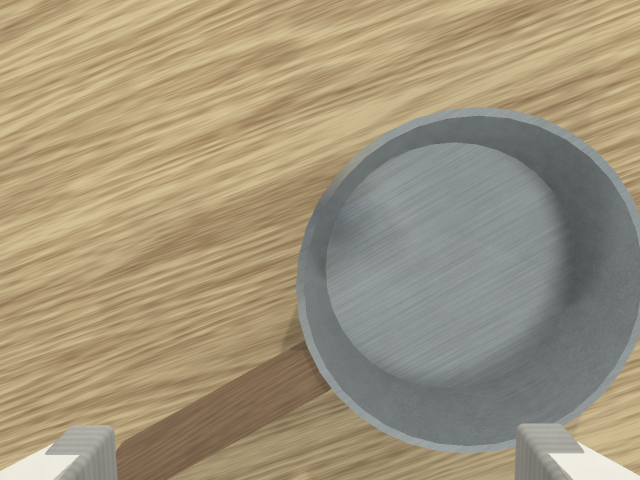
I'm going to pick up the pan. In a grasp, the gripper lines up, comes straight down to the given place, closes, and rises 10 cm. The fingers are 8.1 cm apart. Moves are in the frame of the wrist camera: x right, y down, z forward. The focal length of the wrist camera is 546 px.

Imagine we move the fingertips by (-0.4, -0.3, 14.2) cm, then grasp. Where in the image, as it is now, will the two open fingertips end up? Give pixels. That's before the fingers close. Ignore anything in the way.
(221, 331) and (395, 330)

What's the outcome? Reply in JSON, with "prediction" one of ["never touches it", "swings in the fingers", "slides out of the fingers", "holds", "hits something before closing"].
{"prediction": "swings in the fingers"}
